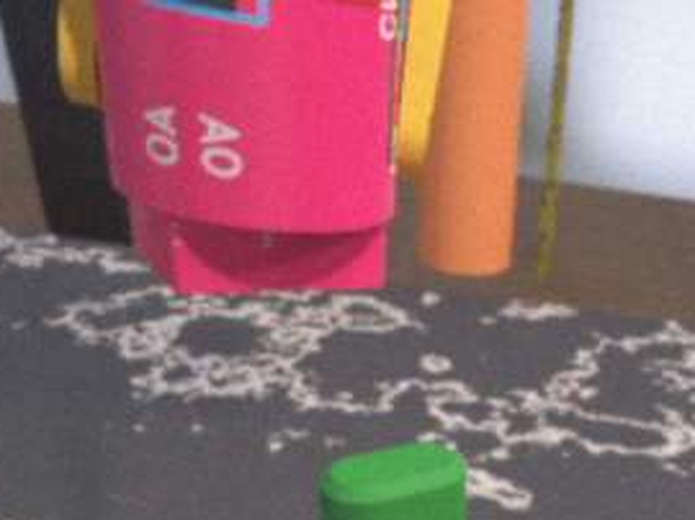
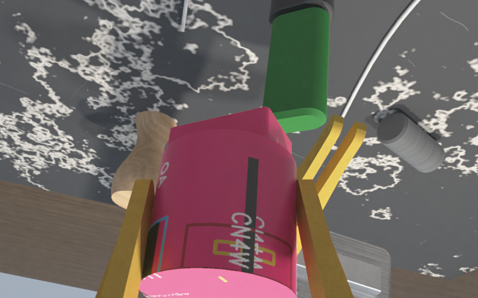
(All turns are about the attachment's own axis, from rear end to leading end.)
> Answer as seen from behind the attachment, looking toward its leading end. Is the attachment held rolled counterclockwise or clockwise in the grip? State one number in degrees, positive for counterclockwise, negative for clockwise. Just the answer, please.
26

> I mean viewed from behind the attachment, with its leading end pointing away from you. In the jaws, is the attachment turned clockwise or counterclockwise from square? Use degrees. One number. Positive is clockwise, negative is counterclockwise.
-26

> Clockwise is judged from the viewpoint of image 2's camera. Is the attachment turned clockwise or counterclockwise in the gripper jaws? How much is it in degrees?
Counterclockwise, 26°
